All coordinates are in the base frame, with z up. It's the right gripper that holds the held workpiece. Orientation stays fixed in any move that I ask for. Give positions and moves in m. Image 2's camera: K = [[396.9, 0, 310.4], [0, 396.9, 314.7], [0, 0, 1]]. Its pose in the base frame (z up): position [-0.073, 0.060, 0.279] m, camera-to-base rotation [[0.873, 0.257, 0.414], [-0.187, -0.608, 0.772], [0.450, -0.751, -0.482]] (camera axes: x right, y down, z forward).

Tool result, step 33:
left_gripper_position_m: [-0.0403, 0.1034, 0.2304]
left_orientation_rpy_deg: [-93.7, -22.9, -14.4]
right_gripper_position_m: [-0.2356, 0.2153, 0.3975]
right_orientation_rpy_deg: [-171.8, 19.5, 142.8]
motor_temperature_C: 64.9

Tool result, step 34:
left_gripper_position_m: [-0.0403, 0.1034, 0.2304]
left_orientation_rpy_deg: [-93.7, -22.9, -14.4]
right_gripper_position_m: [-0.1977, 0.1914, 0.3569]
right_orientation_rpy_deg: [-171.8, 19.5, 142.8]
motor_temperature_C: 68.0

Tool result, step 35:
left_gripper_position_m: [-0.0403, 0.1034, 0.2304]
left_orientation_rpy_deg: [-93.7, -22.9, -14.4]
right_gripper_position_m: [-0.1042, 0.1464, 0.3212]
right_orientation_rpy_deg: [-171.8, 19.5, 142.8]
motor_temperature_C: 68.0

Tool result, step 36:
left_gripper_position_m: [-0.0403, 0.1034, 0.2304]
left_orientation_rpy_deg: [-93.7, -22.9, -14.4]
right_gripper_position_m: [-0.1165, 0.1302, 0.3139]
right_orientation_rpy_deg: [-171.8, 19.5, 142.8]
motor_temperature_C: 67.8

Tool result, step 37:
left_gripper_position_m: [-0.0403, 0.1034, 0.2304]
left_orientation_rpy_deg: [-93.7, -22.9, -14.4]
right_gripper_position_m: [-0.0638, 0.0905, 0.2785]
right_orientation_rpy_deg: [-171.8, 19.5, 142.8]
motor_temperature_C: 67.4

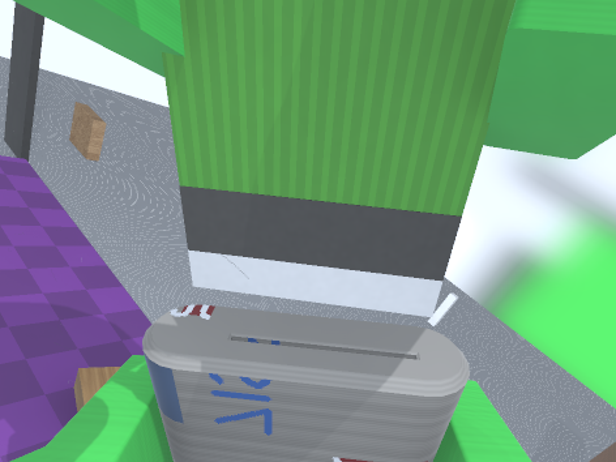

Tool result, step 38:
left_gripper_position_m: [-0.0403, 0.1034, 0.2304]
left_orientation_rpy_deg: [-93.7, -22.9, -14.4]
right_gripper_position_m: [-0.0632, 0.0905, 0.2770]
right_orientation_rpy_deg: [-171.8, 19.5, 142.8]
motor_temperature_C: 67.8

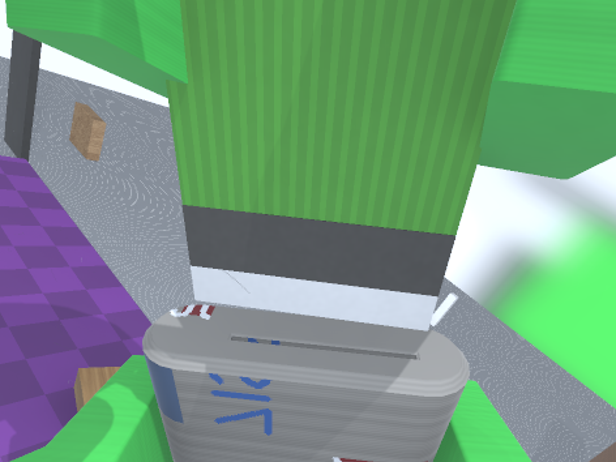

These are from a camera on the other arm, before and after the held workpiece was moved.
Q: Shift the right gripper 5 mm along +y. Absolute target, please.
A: [-0.0632, 0.0955, 0.2770]
